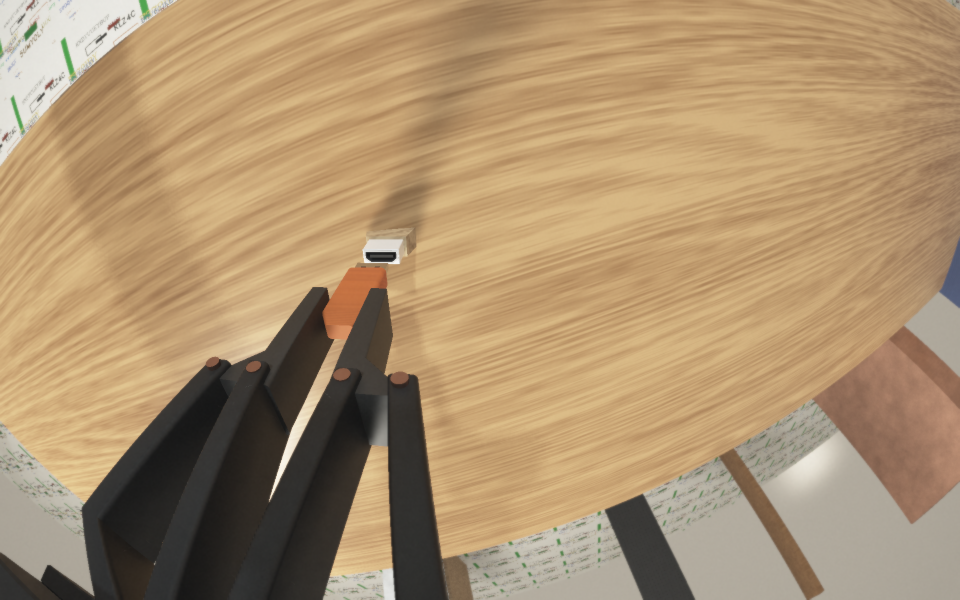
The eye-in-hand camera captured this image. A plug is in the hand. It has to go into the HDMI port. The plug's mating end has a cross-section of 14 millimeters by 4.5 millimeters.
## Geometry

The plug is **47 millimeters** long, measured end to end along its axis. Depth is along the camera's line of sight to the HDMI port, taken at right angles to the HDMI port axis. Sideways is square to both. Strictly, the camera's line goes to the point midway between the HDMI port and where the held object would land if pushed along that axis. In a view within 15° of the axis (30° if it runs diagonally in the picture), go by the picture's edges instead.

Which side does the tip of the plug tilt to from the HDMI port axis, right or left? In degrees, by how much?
0.0 degrees
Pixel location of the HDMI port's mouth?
(381, 256)
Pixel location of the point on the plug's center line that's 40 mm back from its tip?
(346, 319)
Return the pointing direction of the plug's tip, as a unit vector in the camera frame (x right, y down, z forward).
[0.02, -0.54, 0.84]
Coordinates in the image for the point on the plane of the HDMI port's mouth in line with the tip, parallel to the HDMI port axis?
(379, 256)
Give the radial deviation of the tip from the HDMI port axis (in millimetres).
0.9 mm
